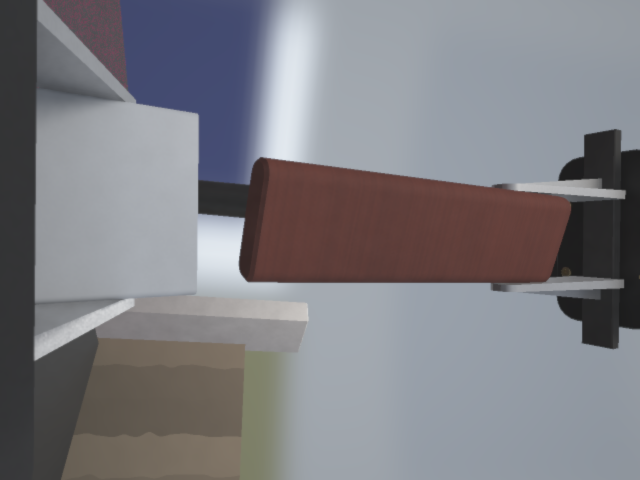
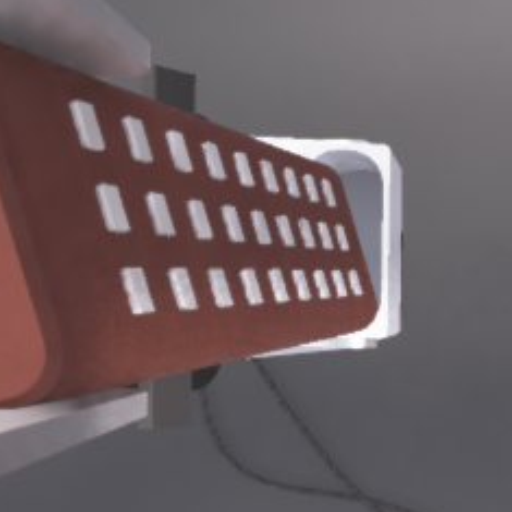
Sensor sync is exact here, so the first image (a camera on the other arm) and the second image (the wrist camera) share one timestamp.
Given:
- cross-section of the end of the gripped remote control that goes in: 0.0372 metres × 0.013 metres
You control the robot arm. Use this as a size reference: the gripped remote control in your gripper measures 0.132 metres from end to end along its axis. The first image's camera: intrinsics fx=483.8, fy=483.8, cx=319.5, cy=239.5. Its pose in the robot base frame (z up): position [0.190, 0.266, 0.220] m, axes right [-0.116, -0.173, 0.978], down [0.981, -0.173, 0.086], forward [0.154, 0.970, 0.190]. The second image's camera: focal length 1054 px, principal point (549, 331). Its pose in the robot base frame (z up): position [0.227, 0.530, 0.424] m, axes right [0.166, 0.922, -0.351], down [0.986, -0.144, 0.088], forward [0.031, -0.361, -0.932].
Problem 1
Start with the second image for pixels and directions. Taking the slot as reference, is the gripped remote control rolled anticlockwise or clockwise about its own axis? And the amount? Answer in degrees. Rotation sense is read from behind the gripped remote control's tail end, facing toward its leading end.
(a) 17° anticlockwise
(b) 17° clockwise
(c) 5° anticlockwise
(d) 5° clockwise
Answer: a

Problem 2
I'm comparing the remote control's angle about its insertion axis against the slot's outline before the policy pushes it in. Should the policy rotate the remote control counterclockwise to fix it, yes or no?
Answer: No.

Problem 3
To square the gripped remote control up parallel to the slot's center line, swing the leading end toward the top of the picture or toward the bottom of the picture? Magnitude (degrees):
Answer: 2° down

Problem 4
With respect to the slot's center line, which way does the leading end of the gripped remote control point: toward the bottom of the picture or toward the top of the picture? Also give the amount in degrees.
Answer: 2° up

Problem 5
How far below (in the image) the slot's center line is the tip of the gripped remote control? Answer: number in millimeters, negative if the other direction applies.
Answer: +3.3

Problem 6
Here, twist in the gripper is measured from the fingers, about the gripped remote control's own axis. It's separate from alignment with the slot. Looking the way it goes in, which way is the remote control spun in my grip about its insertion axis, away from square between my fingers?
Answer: Counterclockwise

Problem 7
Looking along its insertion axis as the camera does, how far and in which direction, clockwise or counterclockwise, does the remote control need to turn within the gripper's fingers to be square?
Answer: It needs to turn 17° clockwise in the fingers.
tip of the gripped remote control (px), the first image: (250, 220)
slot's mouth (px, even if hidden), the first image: (183, 206)
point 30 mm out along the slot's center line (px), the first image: (280, 210)
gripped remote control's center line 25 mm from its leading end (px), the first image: (325, 225)
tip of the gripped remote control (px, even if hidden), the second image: (332, 249)
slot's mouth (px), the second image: (342, 240)
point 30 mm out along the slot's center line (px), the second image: (323, 231)
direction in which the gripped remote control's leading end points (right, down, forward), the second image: [0.06, -0.05, 1.00]
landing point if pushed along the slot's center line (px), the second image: (344, 254)
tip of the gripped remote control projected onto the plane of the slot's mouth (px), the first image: (182, 218)
